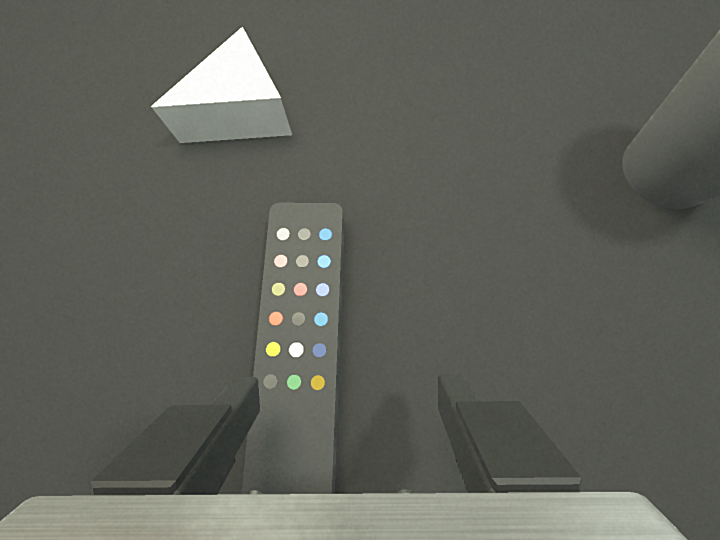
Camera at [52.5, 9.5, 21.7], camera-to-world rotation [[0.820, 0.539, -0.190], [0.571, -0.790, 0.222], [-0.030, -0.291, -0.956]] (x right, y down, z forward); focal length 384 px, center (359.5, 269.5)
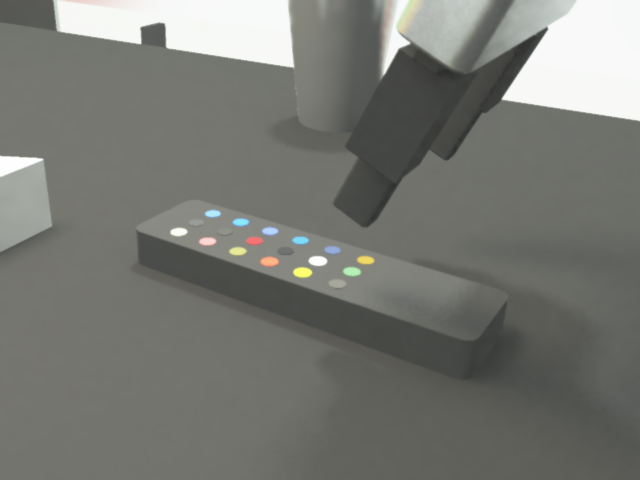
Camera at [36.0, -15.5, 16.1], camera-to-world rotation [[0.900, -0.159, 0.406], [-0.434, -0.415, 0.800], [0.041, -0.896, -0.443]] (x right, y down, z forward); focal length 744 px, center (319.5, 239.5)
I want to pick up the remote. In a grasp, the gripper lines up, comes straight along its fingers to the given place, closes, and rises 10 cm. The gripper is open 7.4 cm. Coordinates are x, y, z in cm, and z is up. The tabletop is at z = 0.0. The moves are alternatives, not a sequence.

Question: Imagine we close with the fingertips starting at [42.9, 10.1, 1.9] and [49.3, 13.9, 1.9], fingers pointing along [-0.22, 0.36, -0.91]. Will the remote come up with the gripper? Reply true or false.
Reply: false

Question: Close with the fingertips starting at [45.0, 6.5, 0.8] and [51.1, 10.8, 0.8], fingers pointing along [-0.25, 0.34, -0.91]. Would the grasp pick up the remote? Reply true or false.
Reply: true

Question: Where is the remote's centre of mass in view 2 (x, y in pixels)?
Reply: [309, 276]

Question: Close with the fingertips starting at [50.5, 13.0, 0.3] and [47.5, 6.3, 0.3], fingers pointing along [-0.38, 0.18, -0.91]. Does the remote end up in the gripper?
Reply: No

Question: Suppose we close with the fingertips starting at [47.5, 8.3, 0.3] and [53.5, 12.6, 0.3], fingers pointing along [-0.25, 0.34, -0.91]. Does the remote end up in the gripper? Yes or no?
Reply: No

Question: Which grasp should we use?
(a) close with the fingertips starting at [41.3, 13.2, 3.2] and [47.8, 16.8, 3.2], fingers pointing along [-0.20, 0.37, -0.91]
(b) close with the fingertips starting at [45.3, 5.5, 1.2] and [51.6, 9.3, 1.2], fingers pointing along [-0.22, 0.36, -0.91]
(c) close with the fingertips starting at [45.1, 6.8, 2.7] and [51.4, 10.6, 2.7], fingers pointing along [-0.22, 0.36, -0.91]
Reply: (b)
